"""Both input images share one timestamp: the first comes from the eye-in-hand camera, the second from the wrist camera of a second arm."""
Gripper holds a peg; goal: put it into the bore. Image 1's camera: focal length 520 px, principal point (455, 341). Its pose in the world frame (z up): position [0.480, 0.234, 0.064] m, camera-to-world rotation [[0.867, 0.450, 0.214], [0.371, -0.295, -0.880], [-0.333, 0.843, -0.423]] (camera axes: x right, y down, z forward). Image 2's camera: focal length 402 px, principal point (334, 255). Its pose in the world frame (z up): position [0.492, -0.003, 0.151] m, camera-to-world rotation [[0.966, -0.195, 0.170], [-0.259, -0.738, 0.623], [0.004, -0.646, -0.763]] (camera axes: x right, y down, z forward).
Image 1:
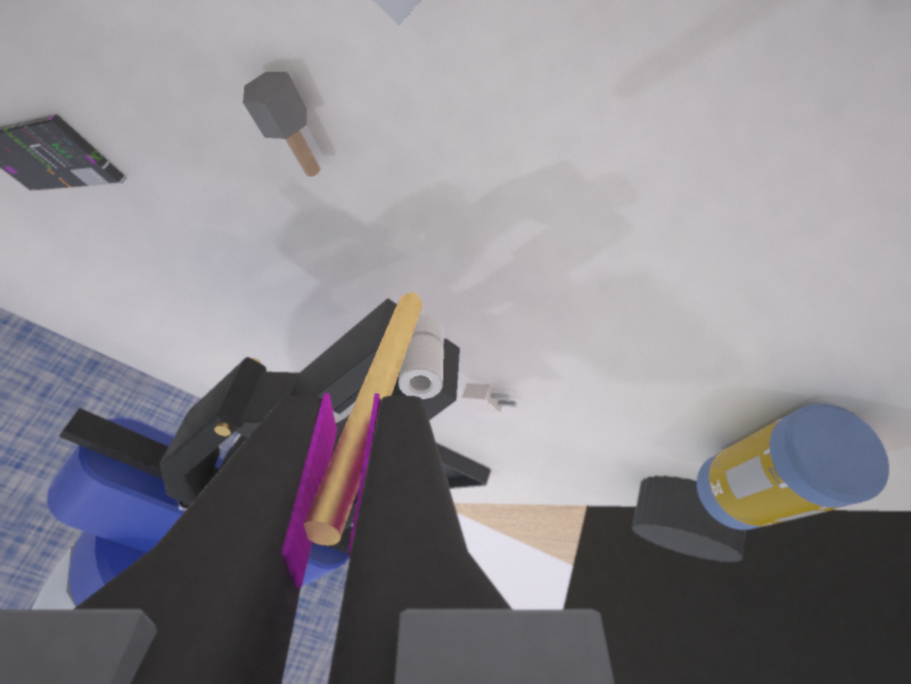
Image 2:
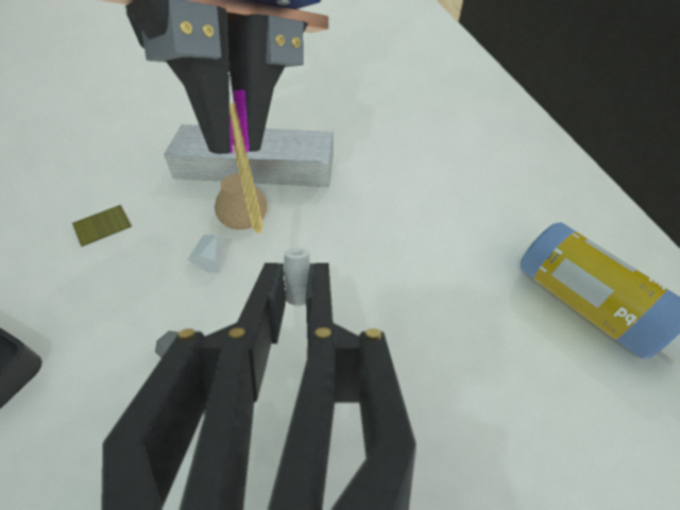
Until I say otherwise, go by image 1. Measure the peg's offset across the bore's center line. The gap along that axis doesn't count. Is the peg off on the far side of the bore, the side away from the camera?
No
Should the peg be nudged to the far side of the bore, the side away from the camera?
Yes
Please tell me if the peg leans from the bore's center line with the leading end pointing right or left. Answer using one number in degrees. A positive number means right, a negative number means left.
+8
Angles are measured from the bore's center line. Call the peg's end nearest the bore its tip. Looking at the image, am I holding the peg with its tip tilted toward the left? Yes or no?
No
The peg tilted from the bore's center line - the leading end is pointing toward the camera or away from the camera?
away
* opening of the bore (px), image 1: (420, 384)
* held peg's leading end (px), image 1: (413, 296)
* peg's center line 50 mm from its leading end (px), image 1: (341, 479)
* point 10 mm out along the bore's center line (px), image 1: (418, 413)
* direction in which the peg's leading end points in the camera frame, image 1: [0.14, -0.59, 0.80]
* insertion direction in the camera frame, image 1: [0.00, -0.64, 0.76]
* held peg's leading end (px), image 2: (259, 232)
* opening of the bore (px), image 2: (296, 252)
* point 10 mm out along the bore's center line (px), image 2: (295, 229)
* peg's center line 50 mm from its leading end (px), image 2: (234, 124)
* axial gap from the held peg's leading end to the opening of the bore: 0.002 m
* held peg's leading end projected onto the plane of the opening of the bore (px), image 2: (259, 237)
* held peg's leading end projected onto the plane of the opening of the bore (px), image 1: (414, 290)
